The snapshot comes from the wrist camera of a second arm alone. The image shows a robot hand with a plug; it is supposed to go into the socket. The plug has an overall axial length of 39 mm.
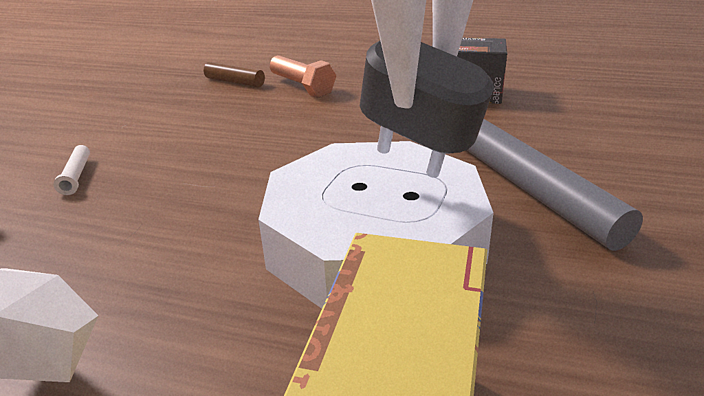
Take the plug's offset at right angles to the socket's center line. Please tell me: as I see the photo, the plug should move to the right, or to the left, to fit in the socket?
To the left

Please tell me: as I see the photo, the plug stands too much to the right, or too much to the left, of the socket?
Too much to the right

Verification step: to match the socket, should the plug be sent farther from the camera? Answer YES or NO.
NO

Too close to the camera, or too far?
Too far.

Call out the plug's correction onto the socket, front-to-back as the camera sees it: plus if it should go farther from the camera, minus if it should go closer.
-1.2 mm

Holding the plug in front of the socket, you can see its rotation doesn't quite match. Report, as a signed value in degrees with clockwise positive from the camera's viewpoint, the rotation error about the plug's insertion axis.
+9 degrees

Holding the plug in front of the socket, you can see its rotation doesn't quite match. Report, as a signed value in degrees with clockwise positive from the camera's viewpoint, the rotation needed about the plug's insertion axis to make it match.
-9 degrees

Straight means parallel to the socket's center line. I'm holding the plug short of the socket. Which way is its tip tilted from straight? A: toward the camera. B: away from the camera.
B

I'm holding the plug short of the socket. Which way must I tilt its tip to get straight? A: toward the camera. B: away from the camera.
A

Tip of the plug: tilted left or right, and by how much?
Left by 9°

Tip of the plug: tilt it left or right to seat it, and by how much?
Right by 9°

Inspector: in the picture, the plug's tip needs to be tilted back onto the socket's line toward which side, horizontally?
Right
